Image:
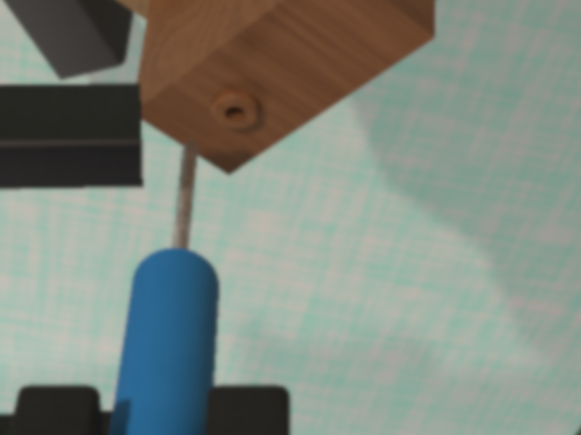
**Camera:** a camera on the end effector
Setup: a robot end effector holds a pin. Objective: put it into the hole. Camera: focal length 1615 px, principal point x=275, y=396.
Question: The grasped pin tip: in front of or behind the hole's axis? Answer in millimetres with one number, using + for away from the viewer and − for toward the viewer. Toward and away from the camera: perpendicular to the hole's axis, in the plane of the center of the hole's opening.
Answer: 2.0

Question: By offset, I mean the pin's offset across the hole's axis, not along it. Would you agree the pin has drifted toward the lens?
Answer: No

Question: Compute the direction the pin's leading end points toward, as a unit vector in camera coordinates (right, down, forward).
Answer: [0.00, -0.55, 0.84]

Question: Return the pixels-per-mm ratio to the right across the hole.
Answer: 8.1

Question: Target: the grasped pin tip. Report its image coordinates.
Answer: x=191, y=139

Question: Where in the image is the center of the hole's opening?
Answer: x=235, y=114

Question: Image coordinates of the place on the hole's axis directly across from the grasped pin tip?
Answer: x=232, y=133

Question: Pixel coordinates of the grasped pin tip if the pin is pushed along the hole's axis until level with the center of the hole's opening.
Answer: x=193, y=119

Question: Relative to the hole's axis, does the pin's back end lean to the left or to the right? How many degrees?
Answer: right, 1°

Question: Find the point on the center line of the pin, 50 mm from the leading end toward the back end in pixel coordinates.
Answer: x=169, y=352

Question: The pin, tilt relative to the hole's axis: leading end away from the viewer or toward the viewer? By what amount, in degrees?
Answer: away, 25°

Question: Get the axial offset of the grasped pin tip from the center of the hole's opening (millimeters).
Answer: 3.2 mm
